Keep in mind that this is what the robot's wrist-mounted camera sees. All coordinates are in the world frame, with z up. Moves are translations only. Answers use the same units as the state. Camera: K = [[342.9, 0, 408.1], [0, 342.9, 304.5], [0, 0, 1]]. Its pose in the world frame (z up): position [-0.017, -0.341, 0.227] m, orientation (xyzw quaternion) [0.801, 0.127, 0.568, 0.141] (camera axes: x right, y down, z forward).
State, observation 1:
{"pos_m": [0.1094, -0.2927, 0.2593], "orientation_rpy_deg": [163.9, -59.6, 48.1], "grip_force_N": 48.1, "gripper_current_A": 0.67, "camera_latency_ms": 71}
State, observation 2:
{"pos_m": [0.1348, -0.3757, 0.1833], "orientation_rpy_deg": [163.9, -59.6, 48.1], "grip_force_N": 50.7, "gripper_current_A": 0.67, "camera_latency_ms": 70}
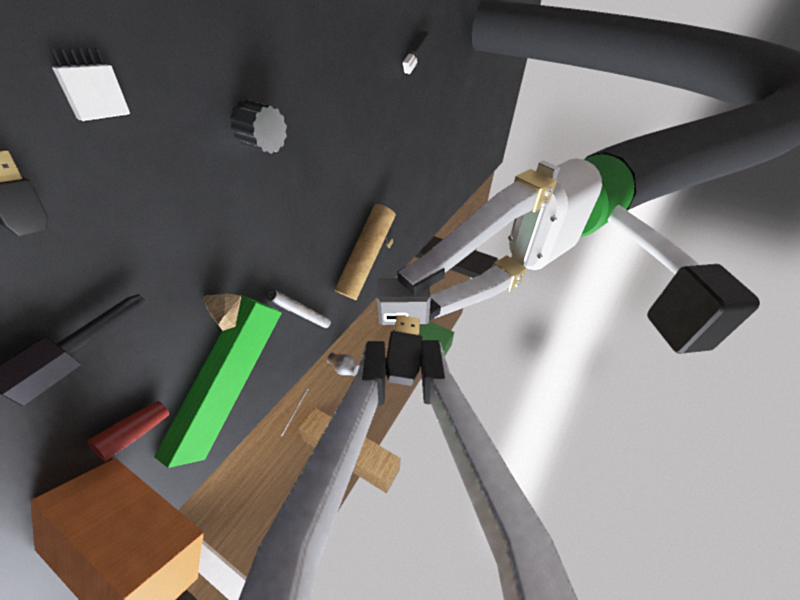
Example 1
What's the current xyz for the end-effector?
[0.1348, -0.3757, 0.1833]

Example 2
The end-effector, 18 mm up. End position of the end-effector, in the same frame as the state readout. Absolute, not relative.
[0.1348, -0.3757, 0.2013]
